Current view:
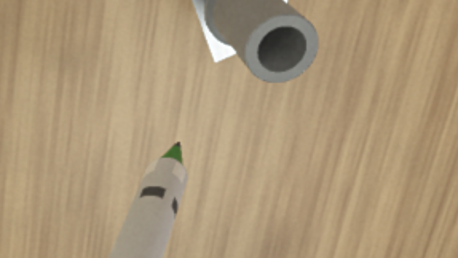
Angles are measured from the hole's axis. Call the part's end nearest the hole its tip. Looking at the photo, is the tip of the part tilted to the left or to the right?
To the right.

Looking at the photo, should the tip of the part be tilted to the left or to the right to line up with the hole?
To the left.

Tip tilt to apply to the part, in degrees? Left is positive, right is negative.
+17°

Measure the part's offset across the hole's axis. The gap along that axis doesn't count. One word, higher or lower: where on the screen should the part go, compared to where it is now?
higher

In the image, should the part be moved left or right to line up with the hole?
Right

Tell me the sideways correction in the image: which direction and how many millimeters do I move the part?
Right, 23.1 mm
